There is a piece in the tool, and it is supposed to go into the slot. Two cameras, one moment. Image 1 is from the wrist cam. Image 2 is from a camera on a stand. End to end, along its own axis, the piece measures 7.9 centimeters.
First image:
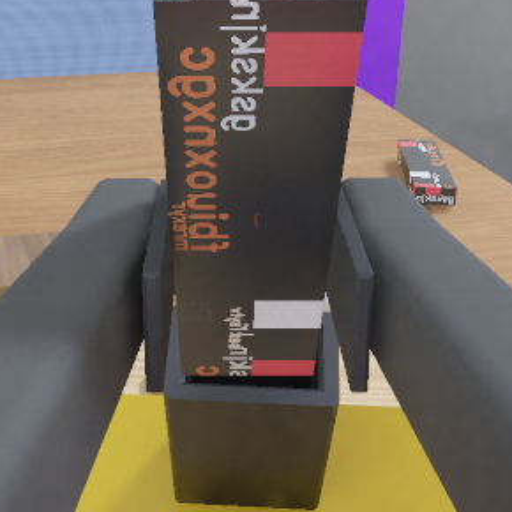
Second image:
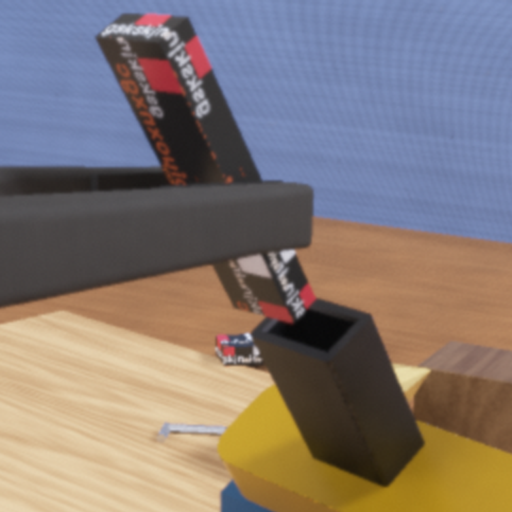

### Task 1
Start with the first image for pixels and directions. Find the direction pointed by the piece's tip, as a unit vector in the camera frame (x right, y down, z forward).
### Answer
[0.01, 0.59, 0.81]
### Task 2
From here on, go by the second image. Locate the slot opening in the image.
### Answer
(309, 325)
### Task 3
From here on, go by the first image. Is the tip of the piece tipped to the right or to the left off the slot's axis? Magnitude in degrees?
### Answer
0°
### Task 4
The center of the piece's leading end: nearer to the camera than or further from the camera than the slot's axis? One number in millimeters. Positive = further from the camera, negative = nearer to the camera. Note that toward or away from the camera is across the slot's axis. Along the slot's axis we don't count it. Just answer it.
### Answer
-6
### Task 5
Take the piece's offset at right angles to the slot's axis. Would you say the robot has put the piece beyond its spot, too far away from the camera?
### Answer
No
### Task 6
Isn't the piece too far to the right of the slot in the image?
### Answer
No
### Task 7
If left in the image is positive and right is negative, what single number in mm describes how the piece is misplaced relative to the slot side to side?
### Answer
+1 mm
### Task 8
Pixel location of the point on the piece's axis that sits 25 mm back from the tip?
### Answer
(249, 264)
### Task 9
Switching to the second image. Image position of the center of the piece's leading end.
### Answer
(274, 303)
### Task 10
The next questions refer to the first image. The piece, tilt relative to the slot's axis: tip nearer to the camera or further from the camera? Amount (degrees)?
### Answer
0°
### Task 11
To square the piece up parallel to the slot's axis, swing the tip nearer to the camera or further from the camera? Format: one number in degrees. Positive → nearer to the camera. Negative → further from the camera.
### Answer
0
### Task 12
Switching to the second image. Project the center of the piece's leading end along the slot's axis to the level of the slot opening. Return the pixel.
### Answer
(292, 339)
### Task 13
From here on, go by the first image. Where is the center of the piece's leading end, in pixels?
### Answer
(246, 349)
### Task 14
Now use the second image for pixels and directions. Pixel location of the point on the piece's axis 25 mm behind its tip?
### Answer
(237, 226)
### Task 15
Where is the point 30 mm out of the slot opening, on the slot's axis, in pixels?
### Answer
(268, 235)
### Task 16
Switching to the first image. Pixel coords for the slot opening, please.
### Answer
(252, 353)
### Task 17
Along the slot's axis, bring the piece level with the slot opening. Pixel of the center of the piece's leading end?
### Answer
(245, 385)
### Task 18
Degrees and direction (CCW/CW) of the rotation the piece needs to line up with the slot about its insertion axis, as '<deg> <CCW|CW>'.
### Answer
3 CW
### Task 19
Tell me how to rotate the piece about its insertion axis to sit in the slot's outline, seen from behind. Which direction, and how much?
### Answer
Clockwise, 3 degrees
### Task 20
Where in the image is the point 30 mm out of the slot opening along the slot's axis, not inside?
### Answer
(256, 258)
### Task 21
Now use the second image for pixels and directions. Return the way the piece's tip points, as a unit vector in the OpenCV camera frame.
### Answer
[0.31, 0.68, 0.67]
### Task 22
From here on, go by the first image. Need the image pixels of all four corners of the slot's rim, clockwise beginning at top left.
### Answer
(189, 322), (318, 328), (318, 386), (184, 380)
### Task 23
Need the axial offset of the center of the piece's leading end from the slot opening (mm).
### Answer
13
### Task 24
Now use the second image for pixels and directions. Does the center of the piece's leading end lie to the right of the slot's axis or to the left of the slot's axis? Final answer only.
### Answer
left
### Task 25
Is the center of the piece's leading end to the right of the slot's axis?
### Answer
no
